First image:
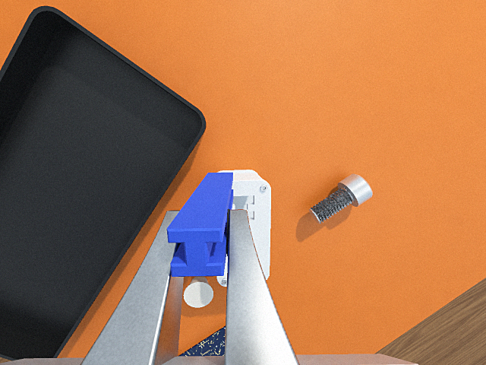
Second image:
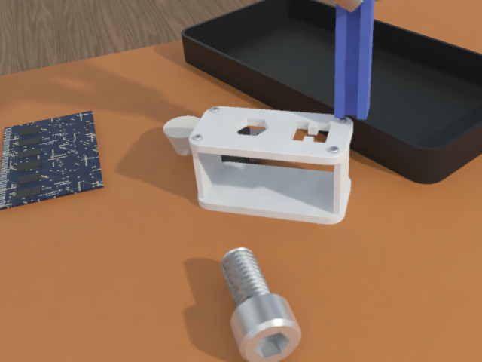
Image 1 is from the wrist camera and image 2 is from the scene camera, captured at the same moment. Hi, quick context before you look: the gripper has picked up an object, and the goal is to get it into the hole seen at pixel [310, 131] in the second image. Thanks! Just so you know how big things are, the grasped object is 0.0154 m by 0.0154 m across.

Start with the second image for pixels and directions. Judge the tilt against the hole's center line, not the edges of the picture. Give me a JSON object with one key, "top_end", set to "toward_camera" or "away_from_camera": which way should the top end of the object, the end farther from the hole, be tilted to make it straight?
{"top_end": "toward_camera"}
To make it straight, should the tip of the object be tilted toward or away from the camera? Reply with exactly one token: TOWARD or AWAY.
AWAY
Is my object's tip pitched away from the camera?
No.
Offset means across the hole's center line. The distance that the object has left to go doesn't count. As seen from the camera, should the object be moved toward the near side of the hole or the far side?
near
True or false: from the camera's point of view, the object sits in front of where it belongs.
False
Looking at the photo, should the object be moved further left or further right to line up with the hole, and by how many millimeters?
Further left, 20.1 mm
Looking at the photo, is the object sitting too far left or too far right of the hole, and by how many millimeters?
Too far right, 20.1 mm
